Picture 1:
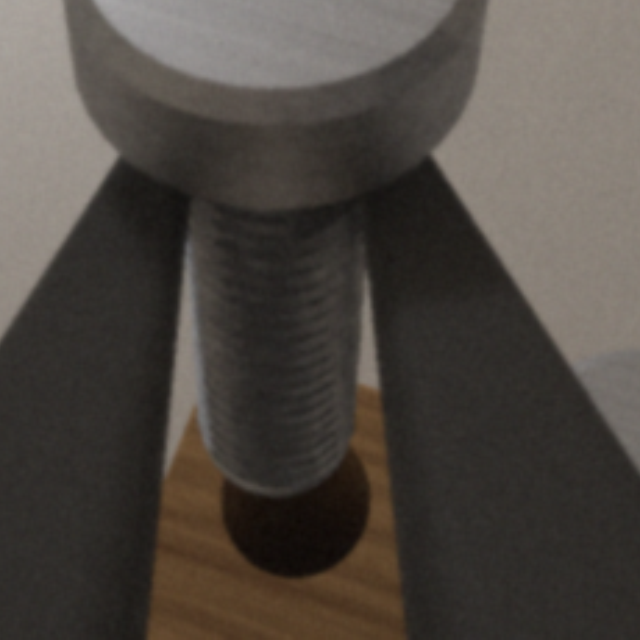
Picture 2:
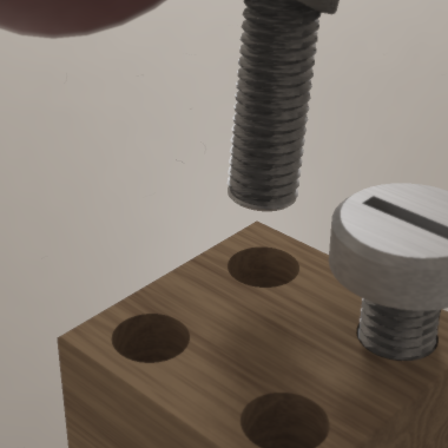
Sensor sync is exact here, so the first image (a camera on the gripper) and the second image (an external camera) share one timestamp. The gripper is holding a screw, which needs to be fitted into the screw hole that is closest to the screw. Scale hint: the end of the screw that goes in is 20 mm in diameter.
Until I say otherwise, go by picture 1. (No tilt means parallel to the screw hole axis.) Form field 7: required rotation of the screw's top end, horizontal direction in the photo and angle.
Left, 3°
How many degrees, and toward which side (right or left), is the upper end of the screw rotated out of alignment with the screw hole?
3° to the right
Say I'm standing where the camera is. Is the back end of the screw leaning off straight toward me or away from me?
Away
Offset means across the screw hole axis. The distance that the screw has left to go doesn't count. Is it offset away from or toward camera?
Away
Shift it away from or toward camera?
Toward
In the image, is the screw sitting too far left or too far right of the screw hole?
Left
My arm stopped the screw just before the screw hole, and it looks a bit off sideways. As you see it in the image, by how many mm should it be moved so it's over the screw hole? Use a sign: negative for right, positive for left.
-1.3 mm
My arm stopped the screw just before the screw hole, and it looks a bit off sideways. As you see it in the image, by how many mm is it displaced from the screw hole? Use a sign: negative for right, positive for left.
+1.3 mm
